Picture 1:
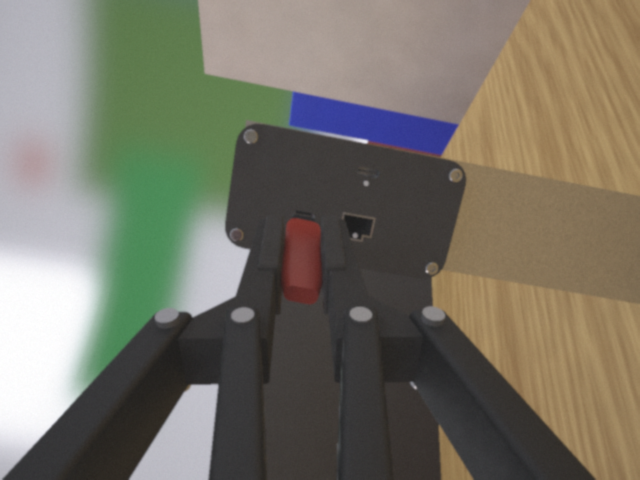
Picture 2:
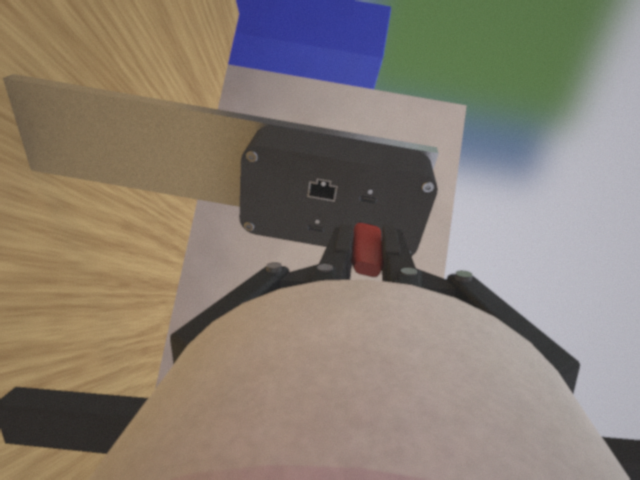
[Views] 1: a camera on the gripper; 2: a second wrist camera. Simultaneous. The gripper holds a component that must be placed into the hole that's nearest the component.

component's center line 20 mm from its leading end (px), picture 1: (302, 245)
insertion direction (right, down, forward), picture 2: [0.11, -0.58, 0.81]
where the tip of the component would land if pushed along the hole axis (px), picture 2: (367, 203)
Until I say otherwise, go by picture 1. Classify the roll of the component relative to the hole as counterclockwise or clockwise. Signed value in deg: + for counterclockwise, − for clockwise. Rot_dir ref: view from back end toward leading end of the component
-3
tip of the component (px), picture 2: (367, 225)
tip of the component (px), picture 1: (303, 219)
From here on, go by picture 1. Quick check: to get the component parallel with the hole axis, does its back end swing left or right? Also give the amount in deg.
1° right
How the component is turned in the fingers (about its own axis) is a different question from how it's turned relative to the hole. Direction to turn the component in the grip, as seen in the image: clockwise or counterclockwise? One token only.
counterclockwise
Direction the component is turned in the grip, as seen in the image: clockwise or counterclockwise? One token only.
clockwise
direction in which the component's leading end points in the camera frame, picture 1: [-0.02, -0.47, 0.88]
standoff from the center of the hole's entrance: 19.5 mm
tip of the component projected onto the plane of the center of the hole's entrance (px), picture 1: (303, 210)
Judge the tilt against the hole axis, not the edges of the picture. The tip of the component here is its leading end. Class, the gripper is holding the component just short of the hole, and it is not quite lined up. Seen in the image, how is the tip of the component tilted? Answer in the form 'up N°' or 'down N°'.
up 15°
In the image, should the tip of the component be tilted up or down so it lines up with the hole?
down
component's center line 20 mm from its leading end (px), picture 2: (367, 241)
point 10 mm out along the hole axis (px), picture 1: (303, 220)
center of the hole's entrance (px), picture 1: (303, 215)
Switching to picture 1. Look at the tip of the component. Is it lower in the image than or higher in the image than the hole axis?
higher
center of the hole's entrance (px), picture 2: (368, 199)
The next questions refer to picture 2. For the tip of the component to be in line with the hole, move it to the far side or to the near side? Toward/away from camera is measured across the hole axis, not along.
near side
